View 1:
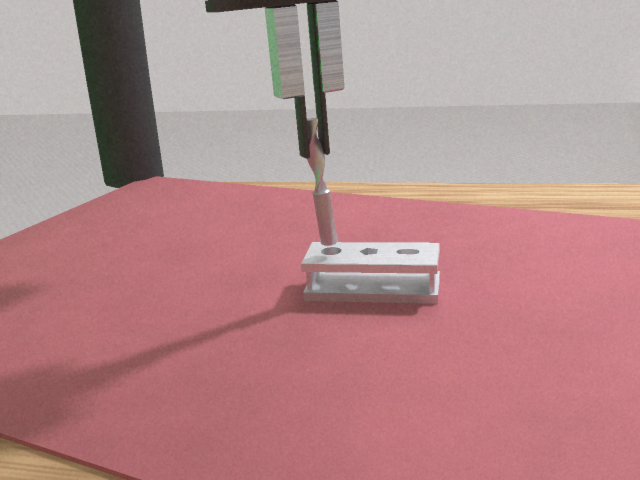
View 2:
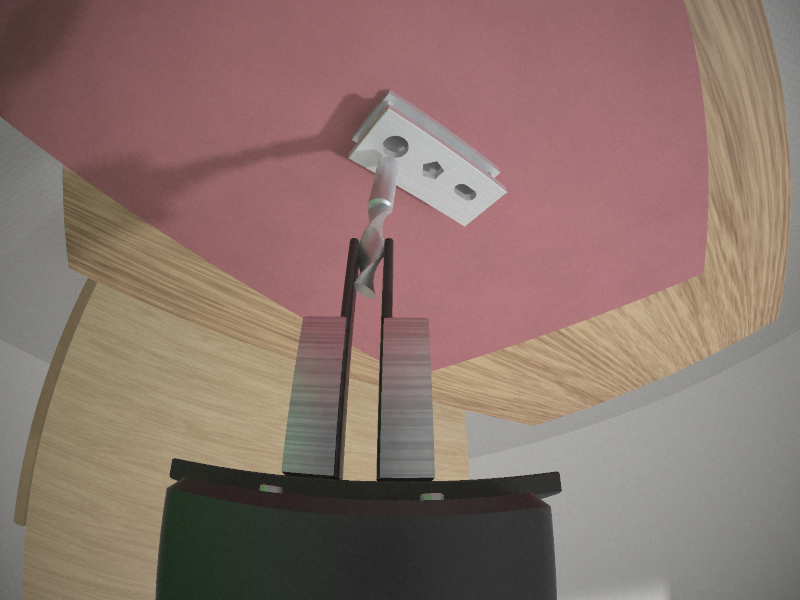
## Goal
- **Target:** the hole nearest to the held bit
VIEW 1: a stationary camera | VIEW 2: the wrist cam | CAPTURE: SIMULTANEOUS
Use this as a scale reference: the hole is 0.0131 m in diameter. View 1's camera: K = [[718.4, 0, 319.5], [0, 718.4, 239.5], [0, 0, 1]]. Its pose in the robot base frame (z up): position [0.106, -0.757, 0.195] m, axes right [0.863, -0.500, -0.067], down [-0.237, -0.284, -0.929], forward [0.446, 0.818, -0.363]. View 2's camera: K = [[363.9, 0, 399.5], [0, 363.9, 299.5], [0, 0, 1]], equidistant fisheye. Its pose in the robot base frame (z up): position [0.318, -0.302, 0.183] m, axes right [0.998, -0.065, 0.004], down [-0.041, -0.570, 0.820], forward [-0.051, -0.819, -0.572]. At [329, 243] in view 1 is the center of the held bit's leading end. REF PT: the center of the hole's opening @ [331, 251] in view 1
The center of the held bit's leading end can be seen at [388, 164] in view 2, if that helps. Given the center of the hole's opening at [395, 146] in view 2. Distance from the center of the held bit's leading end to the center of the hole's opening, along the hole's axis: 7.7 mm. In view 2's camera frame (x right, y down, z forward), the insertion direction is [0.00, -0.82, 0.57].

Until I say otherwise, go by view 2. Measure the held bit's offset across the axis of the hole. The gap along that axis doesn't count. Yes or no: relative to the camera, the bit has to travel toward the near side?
Yes

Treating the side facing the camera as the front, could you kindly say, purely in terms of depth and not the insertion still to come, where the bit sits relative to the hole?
Behind it

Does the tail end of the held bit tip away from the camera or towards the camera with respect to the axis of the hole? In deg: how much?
1° towards

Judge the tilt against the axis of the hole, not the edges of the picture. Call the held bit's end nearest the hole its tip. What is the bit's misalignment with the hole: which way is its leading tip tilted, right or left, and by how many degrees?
Right, 5 degrees

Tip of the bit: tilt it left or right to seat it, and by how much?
Left by 5°

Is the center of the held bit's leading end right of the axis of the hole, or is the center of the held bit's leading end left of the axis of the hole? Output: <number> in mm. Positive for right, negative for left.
-3.2
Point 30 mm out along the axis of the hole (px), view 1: [328, 205]
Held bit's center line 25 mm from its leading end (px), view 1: [323, 205]
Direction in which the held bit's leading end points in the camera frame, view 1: [0.15, 0.91, 0.38]
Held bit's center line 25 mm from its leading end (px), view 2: [382, 195]
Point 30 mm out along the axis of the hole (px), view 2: [395, 182]
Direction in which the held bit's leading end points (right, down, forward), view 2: [0.08, -0.81, 0.58]
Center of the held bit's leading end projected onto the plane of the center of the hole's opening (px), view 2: [388, 156]
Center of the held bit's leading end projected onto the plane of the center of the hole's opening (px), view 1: [330, 255]
